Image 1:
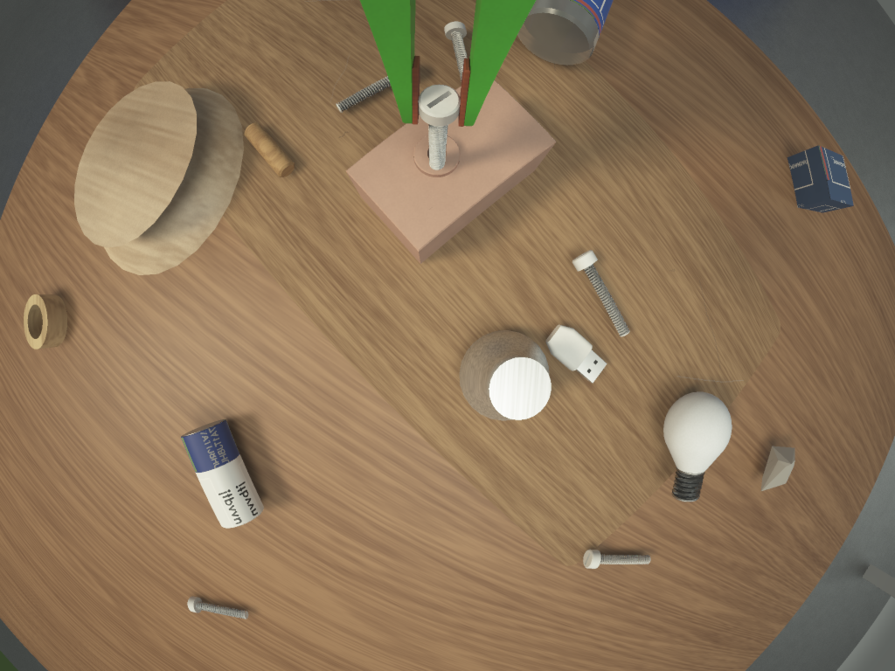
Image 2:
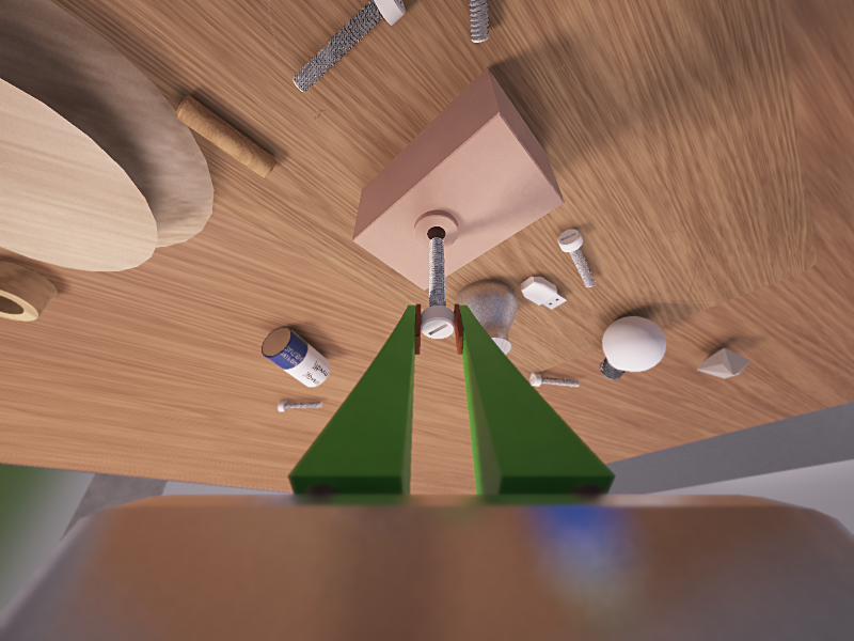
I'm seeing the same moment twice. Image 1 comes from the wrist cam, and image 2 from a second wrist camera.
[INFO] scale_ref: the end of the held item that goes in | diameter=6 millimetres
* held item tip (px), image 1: (436, 163)
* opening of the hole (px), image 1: (437, 153)
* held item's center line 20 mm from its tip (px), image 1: (437, 139)
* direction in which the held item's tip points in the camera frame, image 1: [-0.05, -0.02, 1.00]
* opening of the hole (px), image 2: (436, 233)
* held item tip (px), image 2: (436, 242)
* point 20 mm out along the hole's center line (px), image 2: (437, 270)
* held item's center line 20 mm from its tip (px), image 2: (437, 277)
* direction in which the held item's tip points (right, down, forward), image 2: [0.01, -0.78, 0.62]
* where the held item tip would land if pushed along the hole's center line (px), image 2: (436, 242)
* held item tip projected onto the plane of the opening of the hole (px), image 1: (436, 163)
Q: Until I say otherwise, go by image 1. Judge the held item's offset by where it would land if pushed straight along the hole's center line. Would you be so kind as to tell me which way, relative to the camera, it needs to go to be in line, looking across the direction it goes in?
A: Away from the camera
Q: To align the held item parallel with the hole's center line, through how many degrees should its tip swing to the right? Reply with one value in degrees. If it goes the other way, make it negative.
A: 0
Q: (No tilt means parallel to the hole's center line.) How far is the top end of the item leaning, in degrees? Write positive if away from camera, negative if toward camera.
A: +2°
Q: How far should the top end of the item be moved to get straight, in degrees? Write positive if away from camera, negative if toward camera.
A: -2°
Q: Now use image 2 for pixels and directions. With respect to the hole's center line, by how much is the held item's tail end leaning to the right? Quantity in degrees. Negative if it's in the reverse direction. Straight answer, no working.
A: 0
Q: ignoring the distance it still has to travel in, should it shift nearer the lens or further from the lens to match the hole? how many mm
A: nearer the lens, 4 mm
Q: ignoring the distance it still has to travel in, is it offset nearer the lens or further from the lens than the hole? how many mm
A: further from the lens, 4 mm
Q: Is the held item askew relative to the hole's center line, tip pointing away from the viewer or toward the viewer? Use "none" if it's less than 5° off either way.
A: none
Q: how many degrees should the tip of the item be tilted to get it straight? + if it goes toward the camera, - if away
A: +2°
